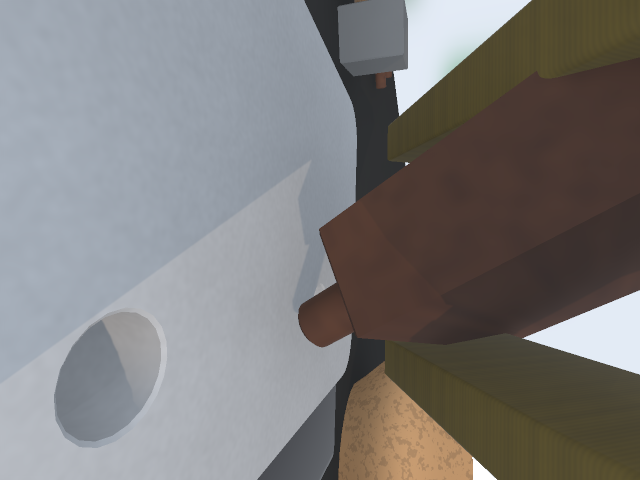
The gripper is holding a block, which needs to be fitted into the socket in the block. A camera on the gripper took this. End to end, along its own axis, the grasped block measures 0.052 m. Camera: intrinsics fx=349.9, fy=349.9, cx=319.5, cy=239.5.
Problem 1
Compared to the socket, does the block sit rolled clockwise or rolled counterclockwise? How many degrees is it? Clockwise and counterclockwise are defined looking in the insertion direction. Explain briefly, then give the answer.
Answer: Across its leading end, its midline runs from [376, 317] to [390, 350]
Matched to the socket, that would run from [374, 317] to [392, 350]
So it's rolled about 16° clockwise
Answer: Clockwise, 16°
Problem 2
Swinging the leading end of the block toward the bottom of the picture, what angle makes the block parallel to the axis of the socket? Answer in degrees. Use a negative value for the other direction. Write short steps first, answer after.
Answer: Leading end at [383, 333]
30 mm back along its center line: [559, 245]
If it were straight, that would be at [585, 352]
The difference has a component of 98.1 px toward the top of the picture
At about 7.01 px/mm, that's 98.1 / 7.01 = 14.0 mm
Its back end leans asin(14.0 / 30) = 28° that way, so its leading end points toward the bottom of the picture
Answer: -28
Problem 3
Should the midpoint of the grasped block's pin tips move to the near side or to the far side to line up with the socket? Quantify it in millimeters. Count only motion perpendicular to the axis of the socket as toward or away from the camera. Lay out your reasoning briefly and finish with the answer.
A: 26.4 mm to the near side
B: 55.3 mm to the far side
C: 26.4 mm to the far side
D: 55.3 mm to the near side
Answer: Leading end at [383, 333], socket at [267, 324]
Gap along the axis ≈ 10.0 mm
Pushed straight in, it lands at [328, 328]
Its miss has a component of 58.0 px to the far side
Scale that way ≈ 2.2 px/mm
Offset = 58.0 / 2.2 = 26.4 mm
Answer: A
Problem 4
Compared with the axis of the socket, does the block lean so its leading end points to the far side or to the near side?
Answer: Far side
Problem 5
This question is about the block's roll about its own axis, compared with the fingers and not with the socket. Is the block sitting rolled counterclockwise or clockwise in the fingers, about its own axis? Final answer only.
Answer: Clockwise
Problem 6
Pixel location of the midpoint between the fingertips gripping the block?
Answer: [447, 249]
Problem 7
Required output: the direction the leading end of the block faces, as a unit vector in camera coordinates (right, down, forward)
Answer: [-0.74, 0.52, 0.42]
